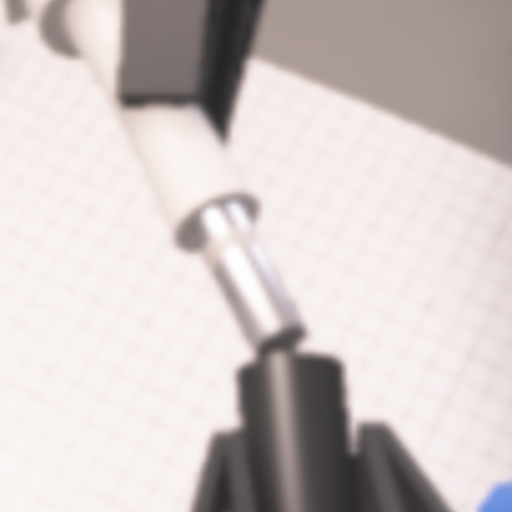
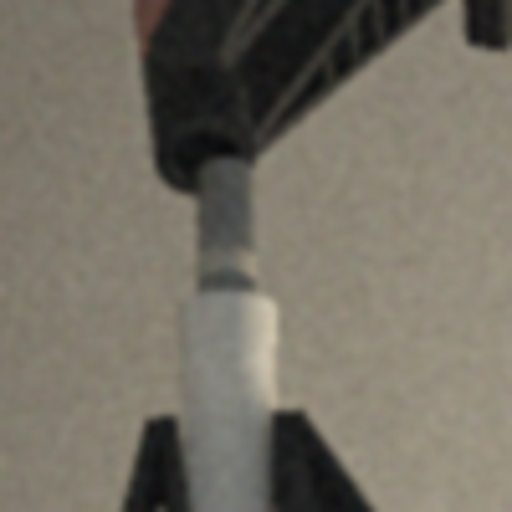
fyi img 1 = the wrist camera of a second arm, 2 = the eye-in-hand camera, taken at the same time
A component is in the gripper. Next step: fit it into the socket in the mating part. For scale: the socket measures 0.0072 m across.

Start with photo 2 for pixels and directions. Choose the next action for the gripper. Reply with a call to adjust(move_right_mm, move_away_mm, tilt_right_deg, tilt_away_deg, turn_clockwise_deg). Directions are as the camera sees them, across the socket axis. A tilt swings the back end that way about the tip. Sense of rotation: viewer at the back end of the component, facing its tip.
adjust(-1.8, -0.7, 9, -20, 0)
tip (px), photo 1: [281, 343]
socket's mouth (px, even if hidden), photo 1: [289, 370]
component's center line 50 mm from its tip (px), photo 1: [111, 28]
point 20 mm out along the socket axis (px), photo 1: [272, 199]
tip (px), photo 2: [225, 172]
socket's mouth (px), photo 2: [205, 157]
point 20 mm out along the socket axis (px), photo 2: [228, 283]
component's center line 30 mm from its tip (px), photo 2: [226, 433]
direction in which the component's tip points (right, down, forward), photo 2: [0.00, -0.97, 0.26]
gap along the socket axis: 2.3 mm
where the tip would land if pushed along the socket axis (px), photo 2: [223, 159]
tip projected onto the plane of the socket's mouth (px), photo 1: [283, 364]
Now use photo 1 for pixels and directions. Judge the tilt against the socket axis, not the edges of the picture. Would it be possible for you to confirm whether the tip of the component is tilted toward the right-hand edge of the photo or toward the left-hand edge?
It is tilted toward the right-hand edge.
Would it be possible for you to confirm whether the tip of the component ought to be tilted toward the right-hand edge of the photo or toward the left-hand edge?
It ought to be tilted toward the left-hand edge.
